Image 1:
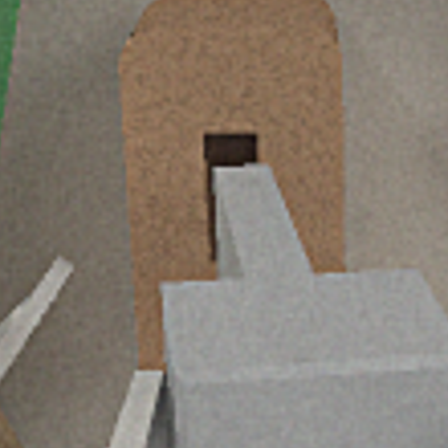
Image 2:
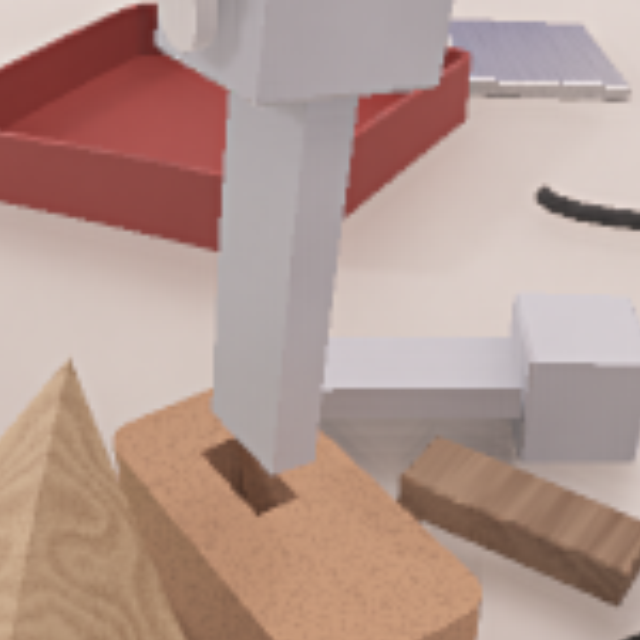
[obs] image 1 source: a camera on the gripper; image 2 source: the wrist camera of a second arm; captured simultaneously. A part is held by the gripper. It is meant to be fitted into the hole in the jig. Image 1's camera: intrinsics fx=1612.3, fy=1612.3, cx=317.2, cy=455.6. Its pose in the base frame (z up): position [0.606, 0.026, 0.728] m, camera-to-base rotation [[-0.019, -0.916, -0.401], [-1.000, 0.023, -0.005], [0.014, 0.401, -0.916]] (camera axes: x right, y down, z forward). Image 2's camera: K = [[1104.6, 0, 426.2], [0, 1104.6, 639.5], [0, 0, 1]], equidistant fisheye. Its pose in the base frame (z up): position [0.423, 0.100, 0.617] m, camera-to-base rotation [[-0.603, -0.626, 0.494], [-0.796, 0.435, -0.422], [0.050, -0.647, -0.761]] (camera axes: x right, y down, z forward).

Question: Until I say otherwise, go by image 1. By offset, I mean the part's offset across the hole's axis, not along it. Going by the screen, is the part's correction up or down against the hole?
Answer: The correction is up on the screen.
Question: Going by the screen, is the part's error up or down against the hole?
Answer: The error is down on the screen.
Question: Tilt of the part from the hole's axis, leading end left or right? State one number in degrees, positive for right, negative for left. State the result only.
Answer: -7
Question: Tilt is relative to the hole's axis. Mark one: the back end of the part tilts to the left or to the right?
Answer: right
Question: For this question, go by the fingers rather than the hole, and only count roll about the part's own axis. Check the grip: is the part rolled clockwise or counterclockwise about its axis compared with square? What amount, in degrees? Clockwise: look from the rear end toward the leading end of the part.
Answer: 0°
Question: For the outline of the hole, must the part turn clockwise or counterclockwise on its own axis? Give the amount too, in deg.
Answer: 0°
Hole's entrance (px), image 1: (233, 198)
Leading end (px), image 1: (243, 232)
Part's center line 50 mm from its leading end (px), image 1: (281, 357)
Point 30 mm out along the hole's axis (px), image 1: (225, 257)
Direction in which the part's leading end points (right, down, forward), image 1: [-0.13, -0.41, 0.90]
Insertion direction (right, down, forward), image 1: [-0.01, -0.40, 0.92]
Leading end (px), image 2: (261, 435)
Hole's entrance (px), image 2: (248, 473)
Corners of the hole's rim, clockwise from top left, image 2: (199, 452), (239, 435), (299, 496), (257, 516)
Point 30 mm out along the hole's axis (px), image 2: (236, 322)
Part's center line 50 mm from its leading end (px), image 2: (286, 141)
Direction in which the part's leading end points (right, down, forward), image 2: [-0.15, 0.68, 0.71]
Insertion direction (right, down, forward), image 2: [-0.05, 0.65, 0.76]
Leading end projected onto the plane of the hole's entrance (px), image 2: (264, 478)
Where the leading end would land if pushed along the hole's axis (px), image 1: (245, 215)
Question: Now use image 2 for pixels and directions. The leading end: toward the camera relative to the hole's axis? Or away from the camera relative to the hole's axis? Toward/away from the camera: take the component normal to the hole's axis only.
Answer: Toward
